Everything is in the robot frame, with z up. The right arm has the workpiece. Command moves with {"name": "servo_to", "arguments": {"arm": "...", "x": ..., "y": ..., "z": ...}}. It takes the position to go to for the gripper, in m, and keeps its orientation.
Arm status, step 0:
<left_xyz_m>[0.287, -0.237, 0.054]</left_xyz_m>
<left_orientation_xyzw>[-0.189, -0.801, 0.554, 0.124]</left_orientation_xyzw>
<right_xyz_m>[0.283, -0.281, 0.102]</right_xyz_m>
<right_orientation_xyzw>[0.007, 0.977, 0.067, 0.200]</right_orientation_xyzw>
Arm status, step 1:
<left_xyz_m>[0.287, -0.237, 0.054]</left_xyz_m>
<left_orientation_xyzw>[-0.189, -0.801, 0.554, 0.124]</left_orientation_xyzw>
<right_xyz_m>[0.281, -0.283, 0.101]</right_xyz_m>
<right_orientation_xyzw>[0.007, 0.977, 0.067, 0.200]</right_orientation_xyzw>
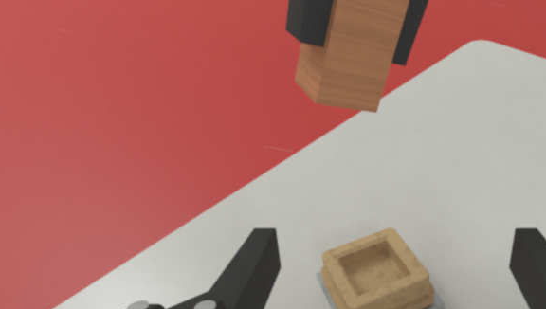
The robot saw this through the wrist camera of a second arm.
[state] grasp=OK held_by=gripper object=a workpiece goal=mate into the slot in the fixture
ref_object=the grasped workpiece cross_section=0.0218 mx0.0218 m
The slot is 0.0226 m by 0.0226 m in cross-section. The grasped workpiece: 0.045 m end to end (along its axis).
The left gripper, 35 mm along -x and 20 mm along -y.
{"name": "servo_to", "arguments": {"arm": "left", "x": 0.252, "y": -0.257, "z": 0.054}}
